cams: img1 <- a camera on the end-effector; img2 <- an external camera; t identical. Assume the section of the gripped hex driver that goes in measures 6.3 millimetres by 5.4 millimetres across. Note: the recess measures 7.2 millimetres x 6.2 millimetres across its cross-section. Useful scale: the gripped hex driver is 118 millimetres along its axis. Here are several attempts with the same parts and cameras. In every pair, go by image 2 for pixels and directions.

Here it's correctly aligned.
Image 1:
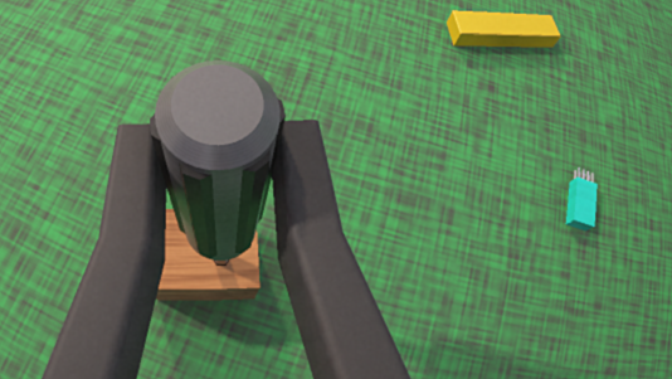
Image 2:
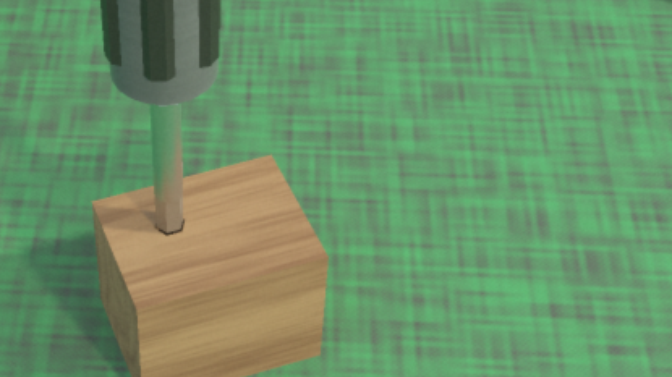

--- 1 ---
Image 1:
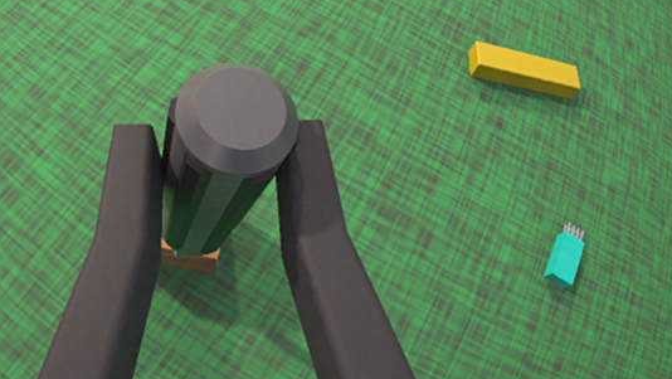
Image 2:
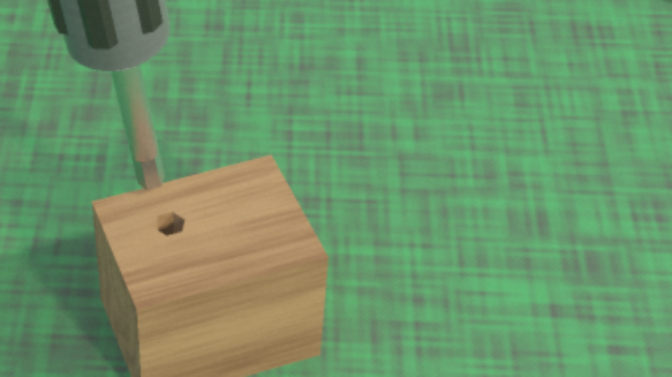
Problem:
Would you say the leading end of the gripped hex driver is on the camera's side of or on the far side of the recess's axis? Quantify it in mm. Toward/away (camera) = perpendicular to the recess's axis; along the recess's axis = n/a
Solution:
Far side, 11.8 mm
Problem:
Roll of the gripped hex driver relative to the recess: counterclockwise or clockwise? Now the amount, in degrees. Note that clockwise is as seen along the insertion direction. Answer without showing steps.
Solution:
Clockwise, 4.3°
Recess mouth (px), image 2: x=169, y=223

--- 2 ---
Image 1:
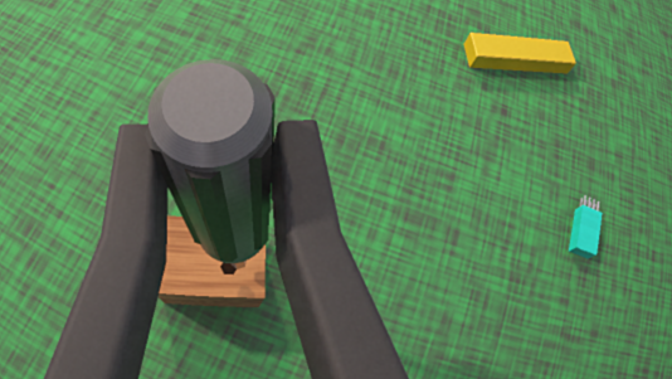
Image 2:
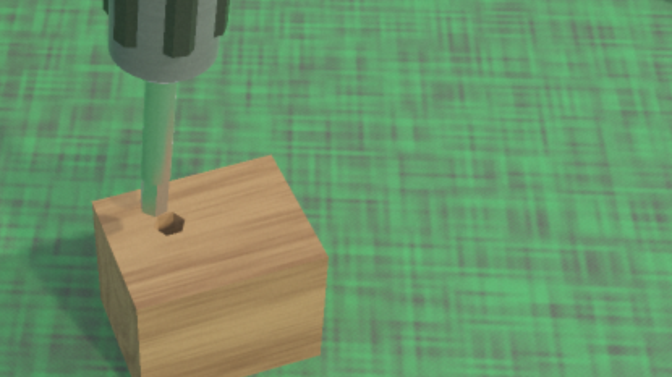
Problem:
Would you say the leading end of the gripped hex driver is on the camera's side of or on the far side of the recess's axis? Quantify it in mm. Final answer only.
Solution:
Camera's side, 1.8 mm
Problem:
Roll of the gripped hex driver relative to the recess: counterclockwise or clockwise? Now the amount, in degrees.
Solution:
Counterclockwise, 17.9°
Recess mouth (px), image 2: x=169, y=223

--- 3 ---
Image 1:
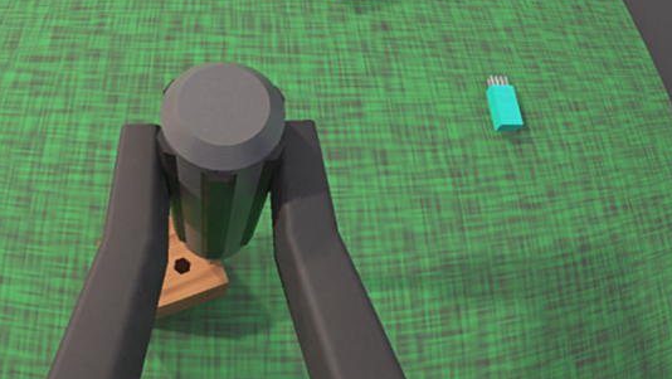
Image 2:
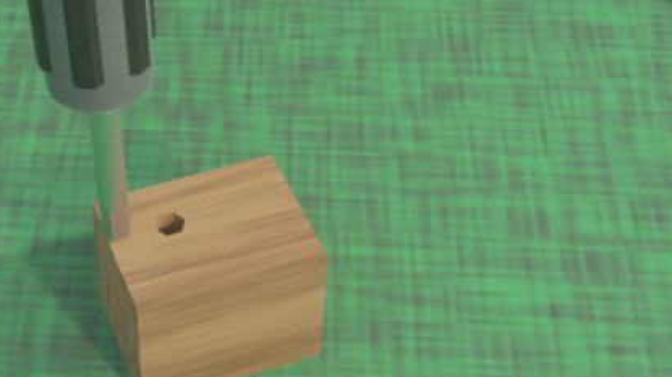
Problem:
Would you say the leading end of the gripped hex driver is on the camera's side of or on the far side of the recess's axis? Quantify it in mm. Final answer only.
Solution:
Camera's side, 2.2 mm
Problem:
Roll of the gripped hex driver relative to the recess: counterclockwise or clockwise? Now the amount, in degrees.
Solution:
Clockwise, 2.8°
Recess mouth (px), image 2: x=169, y=223
